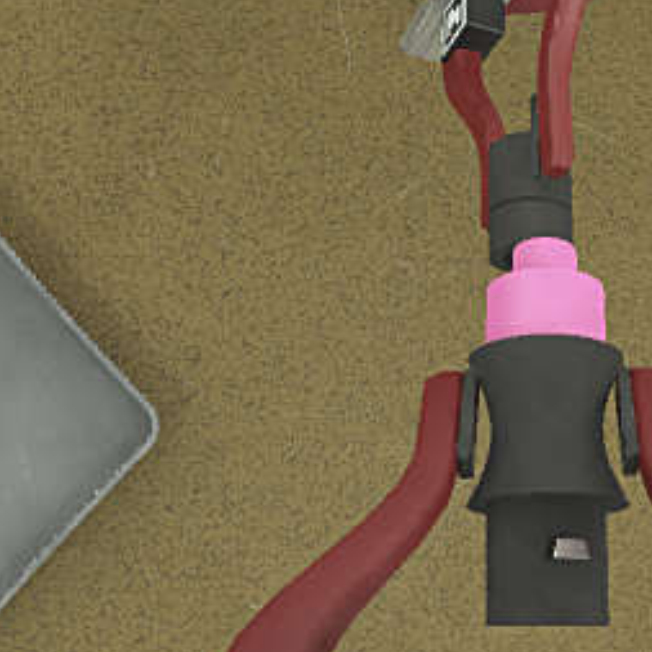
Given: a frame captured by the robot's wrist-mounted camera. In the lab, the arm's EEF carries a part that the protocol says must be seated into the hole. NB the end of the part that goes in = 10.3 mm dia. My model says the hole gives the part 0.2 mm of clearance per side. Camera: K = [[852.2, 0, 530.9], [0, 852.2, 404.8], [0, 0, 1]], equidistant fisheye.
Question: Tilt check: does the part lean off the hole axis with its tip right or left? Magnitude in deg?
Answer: 0 deg

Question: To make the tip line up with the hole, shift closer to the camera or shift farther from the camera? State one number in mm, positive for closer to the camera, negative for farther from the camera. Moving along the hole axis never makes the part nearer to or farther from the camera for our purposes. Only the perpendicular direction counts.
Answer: -22.4

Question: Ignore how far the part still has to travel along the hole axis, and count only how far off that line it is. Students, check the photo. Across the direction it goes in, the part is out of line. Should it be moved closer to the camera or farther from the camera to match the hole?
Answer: Farther

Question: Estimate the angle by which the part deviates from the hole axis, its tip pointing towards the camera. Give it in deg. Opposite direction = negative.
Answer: -4

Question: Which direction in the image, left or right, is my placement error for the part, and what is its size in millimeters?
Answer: Right, 2.4 mm

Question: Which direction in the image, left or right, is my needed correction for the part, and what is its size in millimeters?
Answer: Left, 2.4 mm

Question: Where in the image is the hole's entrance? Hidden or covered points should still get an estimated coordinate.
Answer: (531, 259)

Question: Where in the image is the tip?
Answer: (544, 251)

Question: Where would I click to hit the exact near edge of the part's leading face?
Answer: (544, 237)

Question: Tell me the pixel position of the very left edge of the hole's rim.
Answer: (503, 259)

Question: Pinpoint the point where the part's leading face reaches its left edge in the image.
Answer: (514, 251)

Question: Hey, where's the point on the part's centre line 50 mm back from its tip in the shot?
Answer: (548, 565)

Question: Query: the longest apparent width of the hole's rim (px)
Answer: 56 px

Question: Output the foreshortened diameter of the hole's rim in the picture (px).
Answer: 21 px

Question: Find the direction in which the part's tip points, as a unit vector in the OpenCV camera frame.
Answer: [-0.01, -0.96, 0.28]

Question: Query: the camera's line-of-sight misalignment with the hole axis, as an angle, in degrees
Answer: 68 deg

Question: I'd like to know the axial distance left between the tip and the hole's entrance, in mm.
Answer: 7.8 mm

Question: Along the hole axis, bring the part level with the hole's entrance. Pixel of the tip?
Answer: (543, 208)
